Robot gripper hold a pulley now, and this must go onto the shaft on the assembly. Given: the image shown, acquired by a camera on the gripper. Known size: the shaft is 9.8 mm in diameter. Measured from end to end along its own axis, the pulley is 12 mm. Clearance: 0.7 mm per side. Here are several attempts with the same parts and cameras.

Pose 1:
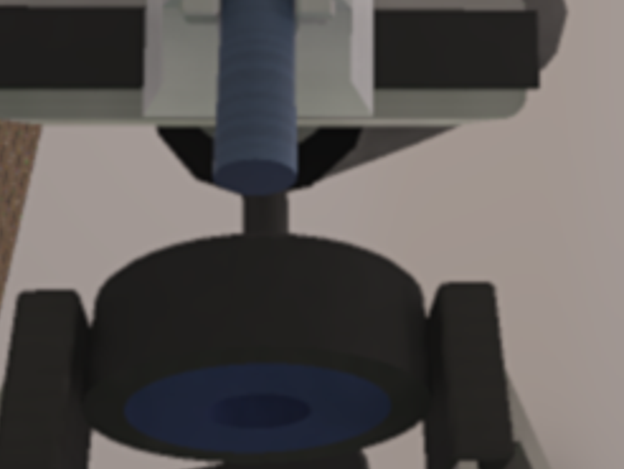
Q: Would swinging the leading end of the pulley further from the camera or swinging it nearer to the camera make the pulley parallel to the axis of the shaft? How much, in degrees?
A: nearer, 3.6°
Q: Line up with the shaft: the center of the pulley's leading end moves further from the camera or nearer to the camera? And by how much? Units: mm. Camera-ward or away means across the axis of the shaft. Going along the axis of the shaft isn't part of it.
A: nearer, 4.4 mm
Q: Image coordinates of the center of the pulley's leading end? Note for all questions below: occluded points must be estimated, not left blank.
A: [262, 303]
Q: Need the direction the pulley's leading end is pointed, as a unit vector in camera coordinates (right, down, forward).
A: [-0.05, -0.76, 0.65]

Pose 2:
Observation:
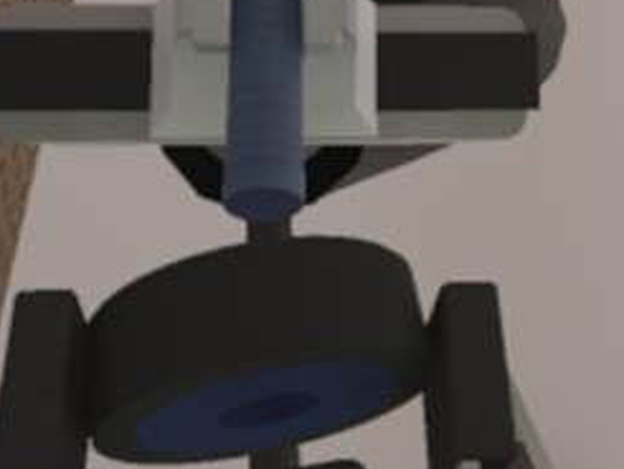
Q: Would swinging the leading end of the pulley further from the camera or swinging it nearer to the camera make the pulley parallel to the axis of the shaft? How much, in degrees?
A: further, 0.2°
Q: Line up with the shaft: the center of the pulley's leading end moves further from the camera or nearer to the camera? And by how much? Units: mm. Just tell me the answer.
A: further, 1.3 mm
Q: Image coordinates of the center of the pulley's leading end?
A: [252, 302]
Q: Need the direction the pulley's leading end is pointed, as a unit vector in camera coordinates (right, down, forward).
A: [-0.22, -0.79, 0.58]

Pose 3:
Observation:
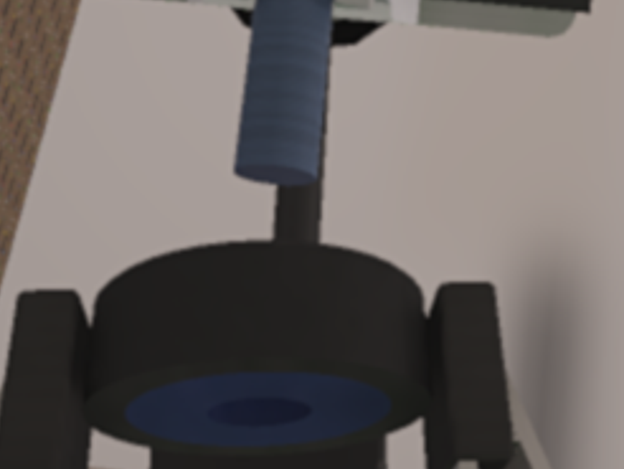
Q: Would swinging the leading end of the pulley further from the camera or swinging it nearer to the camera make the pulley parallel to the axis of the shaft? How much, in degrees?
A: nearer, 13.0°
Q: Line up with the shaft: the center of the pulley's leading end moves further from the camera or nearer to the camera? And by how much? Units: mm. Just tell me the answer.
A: nearer, 2.5 mm
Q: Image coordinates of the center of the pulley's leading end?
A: [261, 302]
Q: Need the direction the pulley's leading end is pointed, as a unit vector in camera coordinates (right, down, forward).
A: [-0.05, -0.79, 0.61]

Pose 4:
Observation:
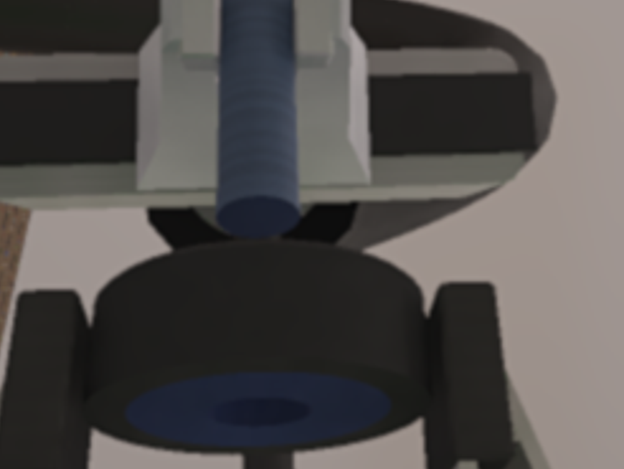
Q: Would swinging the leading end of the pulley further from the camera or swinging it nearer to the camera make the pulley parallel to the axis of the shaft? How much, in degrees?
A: further, 4.9°
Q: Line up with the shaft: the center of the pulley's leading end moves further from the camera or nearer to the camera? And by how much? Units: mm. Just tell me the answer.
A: nearer, 4.0 mm
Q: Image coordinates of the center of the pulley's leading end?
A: [261, 302]
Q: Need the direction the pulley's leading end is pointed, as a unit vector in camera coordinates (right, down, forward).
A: [-0.05, -0.79, 0.61]

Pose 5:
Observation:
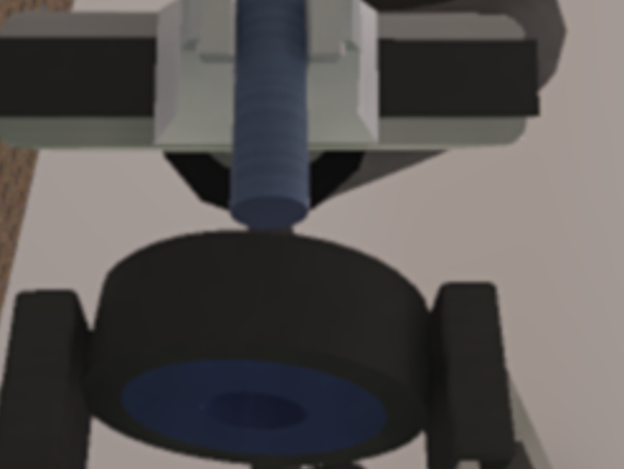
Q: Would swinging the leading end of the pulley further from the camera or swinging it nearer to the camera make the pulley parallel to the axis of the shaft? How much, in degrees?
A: nearer, 3.9°
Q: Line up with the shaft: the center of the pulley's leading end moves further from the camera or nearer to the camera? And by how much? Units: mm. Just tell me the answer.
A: further, 4.2 mm
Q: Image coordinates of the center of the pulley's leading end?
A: [267, 304]
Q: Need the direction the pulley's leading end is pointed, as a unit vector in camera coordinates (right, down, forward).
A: [0.04, -0.75, 0.67]

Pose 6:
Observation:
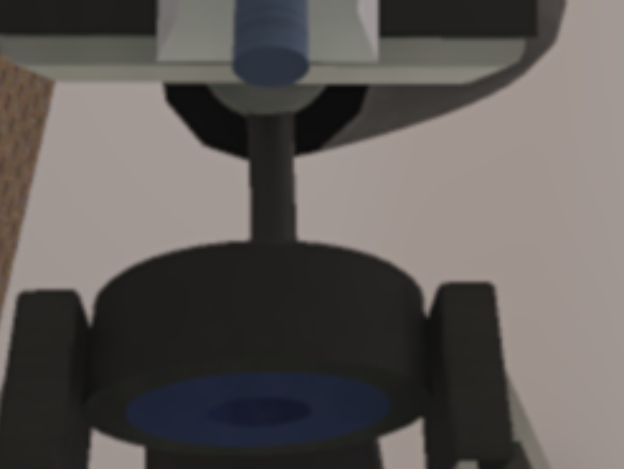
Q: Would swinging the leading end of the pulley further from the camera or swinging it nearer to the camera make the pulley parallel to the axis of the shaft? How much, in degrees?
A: 0.0°
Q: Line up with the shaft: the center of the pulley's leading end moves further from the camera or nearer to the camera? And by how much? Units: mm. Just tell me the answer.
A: nearer, 4.5 mm
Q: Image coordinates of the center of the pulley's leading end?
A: [261, 302]
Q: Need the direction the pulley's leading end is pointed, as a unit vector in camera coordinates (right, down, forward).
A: [-0.05, -0.79, 0.61]

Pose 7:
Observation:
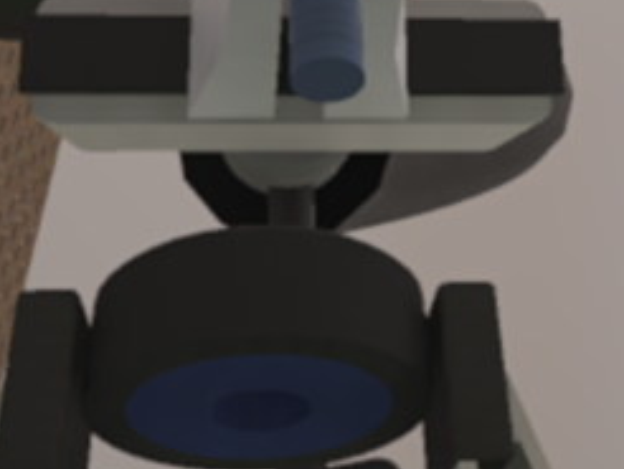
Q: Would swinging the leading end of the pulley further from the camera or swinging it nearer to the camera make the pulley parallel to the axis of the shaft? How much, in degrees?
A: nearer, 0.2°
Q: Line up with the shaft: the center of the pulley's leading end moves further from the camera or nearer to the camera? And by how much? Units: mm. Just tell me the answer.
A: nearer, 4.5 mm
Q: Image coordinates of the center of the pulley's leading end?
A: [261, 305]
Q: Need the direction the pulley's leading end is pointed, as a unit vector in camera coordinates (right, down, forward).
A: [-0.06, -0.72, 0.69]

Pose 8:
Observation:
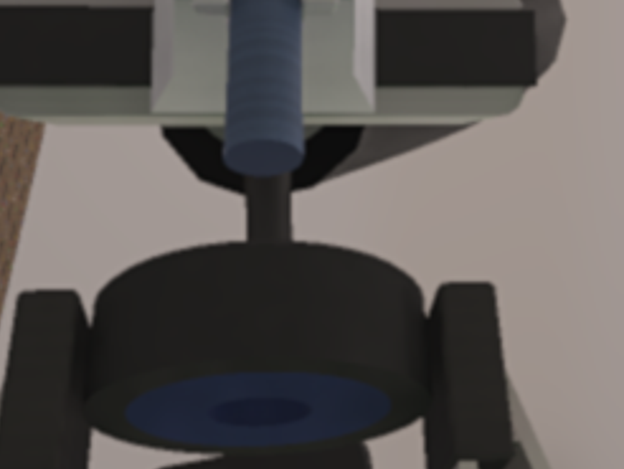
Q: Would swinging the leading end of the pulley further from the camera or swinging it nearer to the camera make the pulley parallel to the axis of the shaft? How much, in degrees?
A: 0.0°
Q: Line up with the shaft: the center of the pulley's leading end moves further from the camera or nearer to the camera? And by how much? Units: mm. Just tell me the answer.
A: 0.0 mm
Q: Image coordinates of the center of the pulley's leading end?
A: [261, 302]
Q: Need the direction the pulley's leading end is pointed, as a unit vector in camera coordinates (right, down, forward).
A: [-0.05, -0.79, 0.61]
